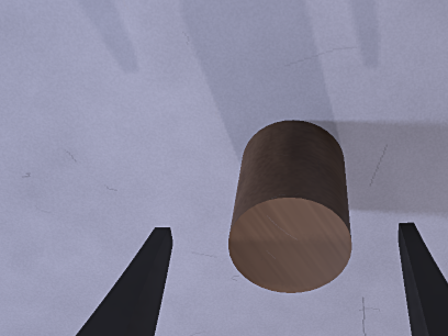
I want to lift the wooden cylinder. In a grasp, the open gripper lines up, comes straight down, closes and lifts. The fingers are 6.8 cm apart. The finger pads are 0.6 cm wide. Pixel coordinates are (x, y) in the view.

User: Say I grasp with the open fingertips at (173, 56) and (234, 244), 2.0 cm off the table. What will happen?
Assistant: A finger catches its edge, and pushes it aside.
